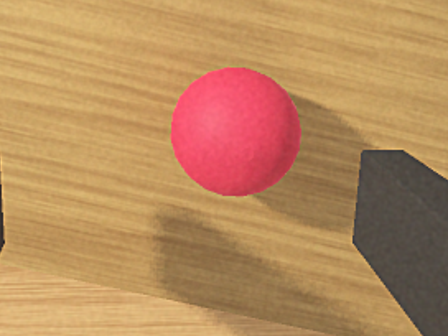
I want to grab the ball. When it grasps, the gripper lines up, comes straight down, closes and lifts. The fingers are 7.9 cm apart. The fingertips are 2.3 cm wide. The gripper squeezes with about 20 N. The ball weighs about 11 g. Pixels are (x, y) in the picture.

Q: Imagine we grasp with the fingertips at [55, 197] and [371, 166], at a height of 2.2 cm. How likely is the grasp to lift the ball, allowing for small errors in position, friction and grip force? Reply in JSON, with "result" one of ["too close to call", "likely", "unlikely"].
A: {"result": "too close to call"}
